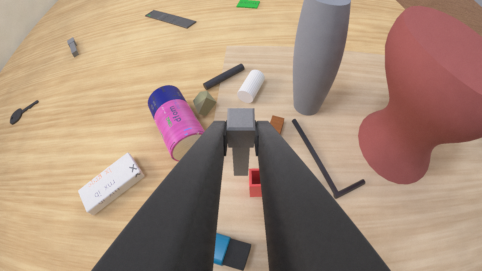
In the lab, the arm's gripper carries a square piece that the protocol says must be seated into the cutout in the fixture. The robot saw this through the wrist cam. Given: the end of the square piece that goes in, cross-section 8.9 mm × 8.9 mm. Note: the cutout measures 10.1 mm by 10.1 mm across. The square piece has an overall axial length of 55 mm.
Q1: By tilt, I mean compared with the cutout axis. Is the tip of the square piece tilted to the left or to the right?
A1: The tip is tilted to the left.

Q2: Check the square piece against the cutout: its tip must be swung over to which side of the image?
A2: Right
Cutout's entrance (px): x=259, y=177
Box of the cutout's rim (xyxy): [251, 170, 266, 184]
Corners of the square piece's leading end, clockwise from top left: x=234, y=163, x=247, y=163, x=248, y=175, x=233, y=175
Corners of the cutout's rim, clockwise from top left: x=251, y=170, x=266, y=170, x=266, y=183, x=251, y=184
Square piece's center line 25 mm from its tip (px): x=240, y=150
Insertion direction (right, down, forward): [0.05, 0.54, 0.84]
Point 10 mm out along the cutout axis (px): x=259, y=171
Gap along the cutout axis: 12.6 mm
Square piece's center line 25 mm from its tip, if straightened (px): x=238, y=150
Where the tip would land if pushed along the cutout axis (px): x=242, y=177
